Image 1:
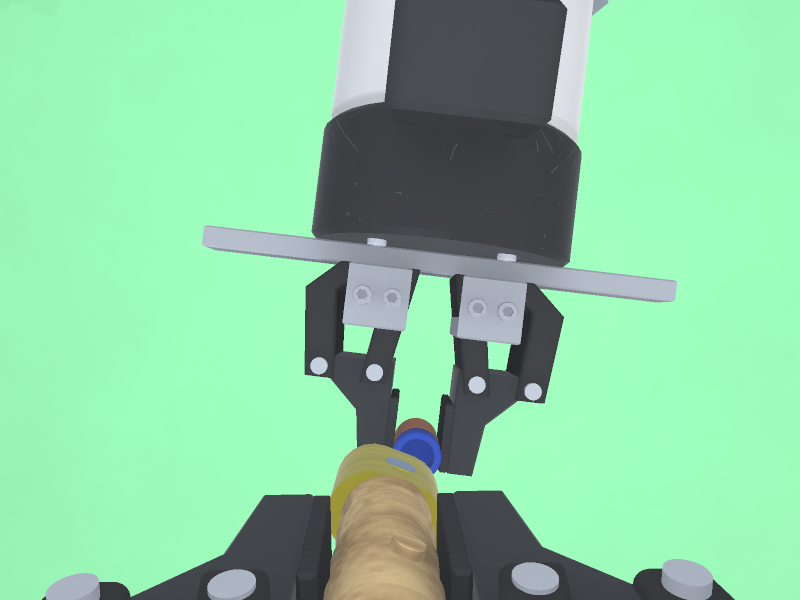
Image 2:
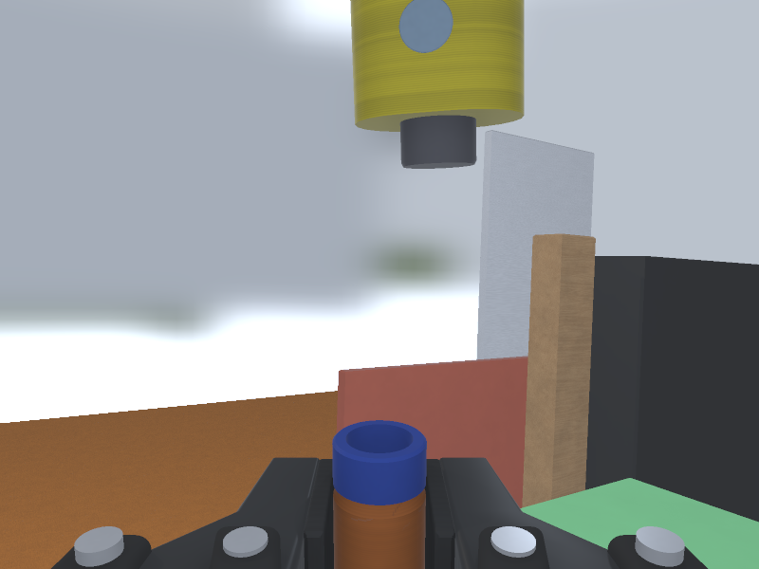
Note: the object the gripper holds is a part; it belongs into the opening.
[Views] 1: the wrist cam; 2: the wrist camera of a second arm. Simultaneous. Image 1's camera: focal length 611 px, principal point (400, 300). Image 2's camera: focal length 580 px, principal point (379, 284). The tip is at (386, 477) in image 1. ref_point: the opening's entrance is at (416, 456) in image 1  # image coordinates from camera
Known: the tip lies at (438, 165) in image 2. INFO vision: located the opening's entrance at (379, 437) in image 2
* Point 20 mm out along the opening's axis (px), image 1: (418, 476)
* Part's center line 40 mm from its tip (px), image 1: (385, 568)
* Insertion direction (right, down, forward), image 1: [0.01, 0.03, 1.00]
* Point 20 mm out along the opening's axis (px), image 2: (379, 293)
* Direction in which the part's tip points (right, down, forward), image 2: [0.03, 0.99, 0.12]
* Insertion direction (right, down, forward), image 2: [0.00, 0.99, 0.17]
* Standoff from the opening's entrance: 36.3 mm
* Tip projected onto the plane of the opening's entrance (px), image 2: (433, 448)
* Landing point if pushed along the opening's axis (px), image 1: (391, 440)
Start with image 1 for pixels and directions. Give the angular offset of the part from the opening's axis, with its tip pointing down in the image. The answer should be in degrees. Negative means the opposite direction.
-3
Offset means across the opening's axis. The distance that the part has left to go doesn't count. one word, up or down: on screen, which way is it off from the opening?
up
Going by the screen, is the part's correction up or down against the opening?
The correction is down on the screen.
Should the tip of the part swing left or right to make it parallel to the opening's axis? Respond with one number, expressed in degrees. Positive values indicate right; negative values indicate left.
+2
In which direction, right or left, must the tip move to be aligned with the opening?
Right
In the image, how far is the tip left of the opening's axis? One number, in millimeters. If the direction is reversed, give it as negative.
+6.7
